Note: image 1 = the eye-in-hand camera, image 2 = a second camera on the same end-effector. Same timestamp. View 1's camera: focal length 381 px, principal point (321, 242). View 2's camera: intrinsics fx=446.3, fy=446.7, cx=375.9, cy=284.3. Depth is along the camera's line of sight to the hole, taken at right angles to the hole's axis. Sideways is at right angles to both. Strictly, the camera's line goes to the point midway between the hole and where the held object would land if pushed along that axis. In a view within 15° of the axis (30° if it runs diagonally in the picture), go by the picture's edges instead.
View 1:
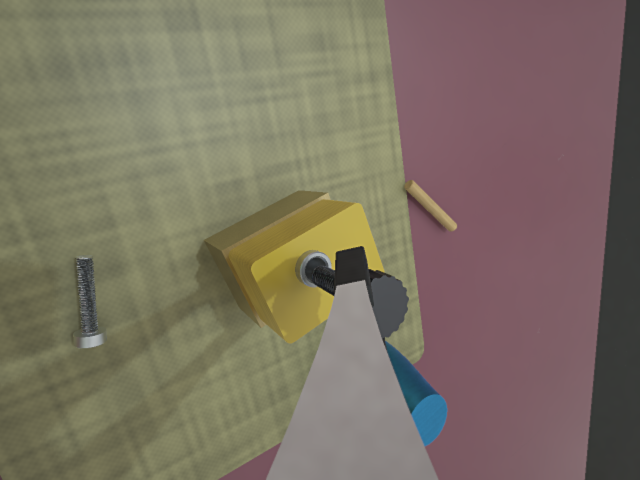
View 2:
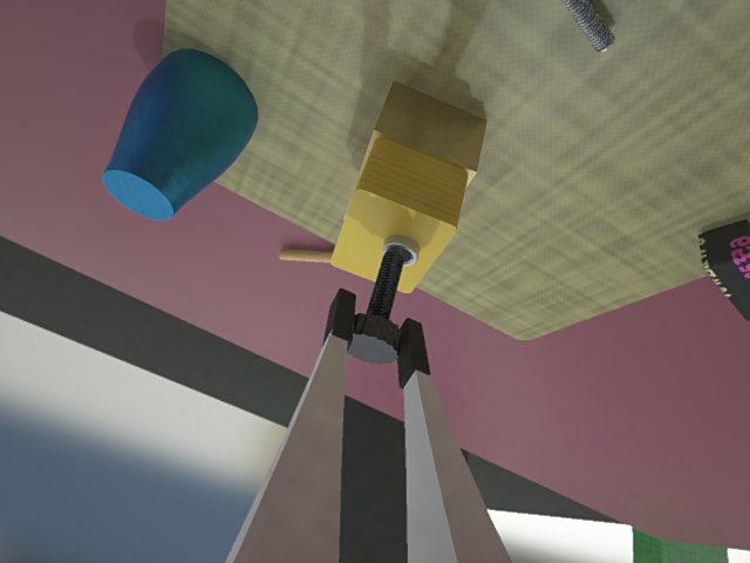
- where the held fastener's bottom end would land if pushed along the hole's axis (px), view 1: (317, 274)
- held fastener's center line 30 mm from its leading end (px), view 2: (373, 329)
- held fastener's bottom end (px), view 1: (320, 275)
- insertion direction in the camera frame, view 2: [0.26, -0.82, 0.51]

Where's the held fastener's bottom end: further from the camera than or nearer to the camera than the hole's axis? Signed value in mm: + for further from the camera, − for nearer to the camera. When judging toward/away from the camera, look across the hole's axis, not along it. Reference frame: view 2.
-0.6
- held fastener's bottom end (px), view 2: (394, 257)

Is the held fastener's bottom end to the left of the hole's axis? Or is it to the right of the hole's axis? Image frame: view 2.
left

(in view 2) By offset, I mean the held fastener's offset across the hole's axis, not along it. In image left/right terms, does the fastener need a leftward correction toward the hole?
No
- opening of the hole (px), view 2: (399, 255)
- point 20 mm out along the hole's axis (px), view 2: (385, 302)
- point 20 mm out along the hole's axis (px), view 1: (347, 283)

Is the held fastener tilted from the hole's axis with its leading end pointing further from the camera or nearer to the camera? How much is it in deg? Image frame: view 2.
further, 3°

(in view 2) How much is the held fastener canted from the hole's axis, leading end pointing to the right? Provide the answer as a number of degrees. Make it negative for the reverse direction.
-1
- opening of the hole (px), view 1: (316, 269)
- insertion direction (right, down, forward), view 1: [-0.51, -0.15, 0.85]
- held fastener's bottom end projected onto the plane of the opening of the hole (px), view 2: (395, 253)
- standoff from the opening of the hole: 1.8 mm

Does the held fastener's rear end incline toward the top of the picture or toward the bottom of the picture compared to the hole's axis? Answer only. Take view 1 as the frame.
down

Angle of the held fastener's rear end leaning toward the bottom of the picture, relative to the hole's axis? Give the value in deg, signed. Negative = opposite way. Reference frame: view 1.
2

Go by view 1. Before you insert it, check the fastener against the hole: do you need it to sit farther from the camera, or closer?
Closer

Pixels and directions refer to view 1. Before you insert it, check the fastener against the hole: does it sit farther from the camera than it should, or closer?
Farther
